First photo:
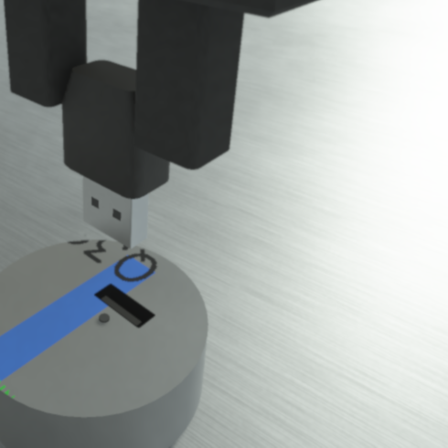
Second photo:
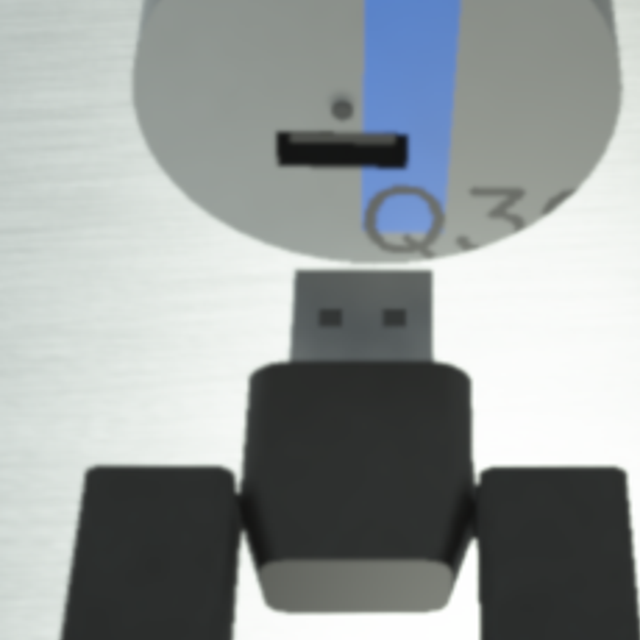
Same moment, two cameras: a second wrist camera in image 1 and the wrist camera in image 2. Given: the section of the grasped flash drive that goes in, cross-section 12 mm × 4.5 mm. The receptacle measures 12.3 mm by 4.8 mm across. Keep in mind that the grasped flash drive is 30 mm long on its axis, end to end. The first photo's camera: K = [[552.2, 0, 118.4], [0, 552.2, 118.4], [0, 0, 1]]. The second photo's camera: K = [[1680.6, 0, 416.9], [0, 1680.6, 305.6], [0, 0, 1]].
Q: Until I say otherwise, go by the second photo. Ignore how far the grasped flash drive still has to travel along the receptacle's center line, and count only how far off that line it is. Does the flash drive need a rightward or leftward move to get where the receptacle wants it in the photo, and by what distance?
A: Leftward, 2.2 mm

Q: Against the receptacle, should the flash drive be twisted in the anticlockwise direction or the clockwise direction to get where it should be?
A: clockwise

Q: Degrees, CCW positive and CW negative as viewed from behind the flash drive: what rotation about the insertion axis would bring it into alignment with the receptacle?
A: -2°
